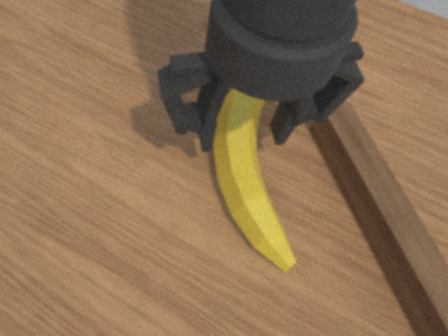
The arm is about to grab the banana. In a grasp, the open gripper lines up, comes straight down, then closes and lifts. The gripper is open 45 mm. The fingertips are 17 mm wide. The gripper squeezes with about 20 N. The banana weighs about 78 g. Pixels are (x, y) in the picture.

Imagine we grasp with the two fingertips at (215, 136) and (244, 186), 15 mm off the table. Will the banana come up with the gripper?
No.
